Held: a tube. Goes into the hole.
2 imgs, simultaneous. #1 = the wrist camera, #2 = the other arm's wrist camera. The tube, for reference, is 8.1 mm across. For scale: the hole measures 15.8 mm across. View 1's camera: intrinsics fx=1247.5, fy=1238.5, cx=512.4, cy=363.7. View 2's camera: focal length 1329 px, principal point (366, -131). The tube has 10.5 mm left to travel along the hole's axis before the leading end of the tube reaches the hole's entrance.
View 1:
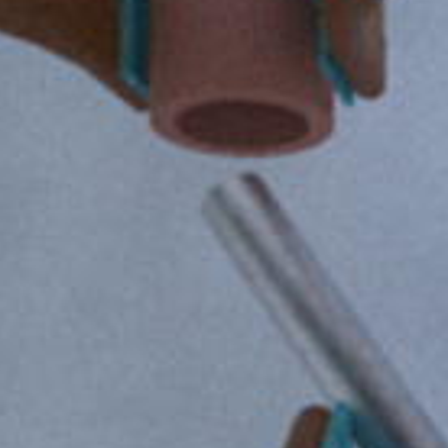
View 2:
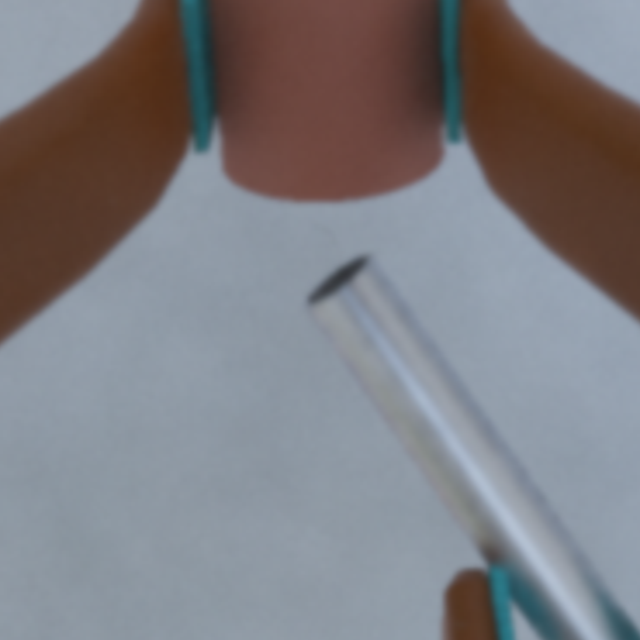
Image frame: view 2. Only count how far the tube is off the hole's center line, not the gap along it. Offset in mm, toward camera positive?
4.7 mm
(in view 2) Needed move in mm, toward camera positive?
-4.7 mm
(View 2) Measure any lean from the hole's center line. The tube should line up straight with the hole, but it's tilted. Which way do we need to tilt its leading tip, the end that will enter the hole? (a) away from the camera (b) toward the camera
b
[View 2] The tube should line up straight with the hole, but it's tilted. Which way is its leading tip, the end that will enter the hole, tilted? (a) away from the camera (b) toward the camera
a
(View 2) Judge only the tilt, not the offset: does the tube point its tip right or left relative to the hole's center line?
left
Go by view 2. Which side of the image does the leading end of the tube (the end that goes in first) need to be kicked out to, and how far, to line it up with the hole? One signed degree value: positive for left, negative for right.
-32°
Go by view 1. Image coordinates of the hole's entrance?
(243, 126)
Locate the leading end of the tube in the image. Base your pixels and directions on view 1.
(232, 198)
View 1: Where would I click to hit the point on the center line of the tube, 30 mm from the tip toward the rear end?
(372, 400)
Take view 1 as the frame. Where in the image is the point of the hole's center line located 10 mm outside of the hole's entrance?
(243, 206)
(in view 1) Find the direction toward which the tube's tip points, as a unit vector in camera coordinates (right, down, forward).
[-0.56, -0.76, 0.33]
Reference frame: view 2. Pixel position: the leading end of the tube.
(338, 279)
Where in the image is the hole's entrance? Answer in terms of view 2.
(333, 154)
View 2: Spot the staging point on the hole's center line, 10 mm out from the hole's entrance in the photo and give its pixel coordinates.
(338, 250)
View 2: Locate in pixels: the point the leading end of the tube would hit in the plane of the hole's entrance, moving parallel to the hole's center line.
(332, 174)
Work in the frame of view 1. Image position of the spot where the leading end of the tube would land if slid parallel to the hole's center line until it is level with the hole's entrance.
(232, 111)
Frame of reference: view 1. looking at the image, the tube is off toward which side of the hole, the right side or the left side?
the left side
